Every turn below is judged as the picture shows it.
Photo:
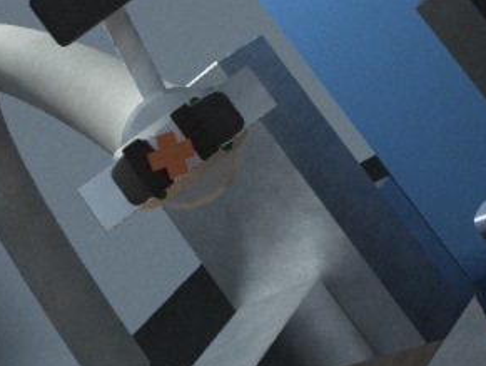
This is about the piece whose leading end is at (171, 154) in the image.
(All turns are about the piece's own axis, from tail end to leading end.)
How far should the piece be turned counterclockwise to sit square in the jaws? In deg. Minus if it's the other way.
16
